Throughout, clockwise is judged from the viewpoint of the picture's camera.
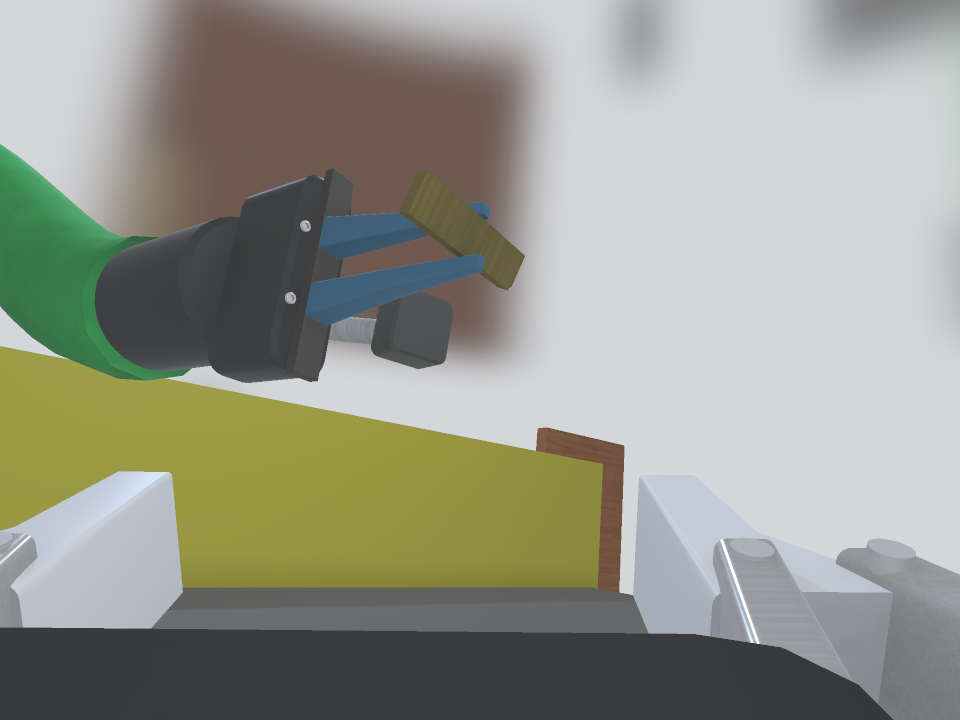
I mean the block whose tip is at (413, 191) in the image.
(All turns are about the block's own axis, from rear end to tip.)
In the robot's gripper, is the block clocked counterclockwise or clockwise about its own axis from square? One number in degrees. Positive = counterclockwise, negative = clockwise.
-22.2
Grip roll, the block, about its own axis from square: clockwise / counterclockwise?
Clockwise
